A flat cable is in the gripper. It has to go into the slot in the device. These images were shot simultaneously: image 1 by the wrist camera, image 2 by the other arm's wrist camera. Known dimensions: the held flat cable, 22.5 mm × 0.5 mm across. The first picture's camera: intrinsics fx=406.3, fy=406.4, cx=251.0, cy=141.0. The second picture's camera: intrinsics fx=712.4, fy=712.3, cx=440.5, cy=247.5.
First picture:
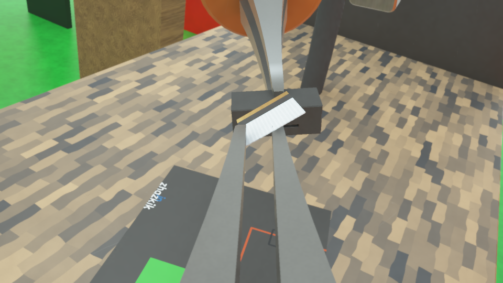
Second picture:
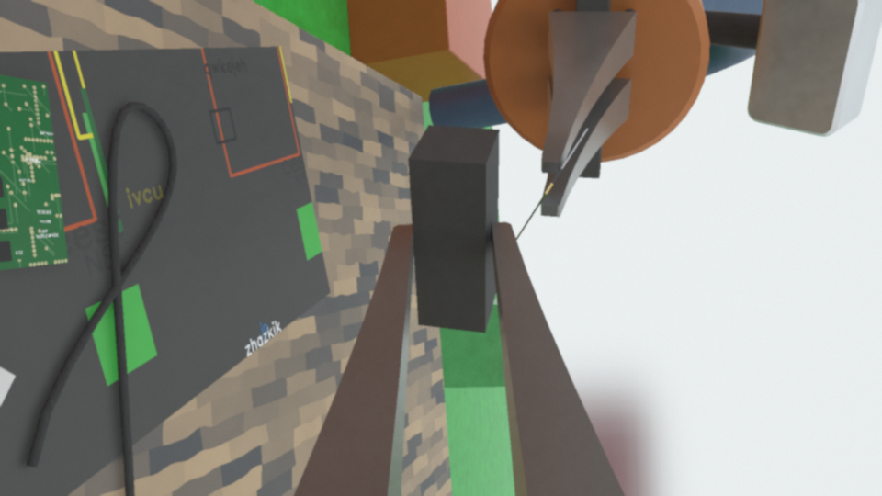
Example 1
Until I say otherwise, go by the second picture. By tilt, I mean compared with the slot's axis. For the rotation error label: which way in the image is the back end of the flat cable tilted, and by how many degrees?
Right, 12°

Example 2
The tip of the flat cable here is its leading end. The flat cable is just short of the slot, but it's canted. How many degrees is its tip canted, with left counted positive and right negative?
+12°

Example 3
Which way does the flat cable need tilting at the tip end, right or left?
Right

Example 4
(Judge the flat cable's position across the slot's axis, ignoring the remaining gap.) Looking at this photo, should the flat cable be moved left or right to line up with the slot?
It should be moved left.

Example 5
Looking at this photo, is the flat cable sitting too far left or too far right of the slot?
It's sitting too far right.

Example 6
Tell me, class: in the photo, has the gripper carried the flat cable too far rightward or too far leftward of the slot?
It has carried it too far rightward.

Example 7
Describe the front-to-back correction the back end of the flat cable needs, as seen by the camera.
Leaning away from the camera

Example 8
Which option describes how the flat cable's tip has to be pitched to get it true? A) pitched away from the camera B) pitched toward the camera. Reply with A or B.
B

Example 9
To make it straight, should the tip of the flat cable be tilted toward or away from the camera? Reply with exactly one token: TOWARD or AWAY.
TOWARD
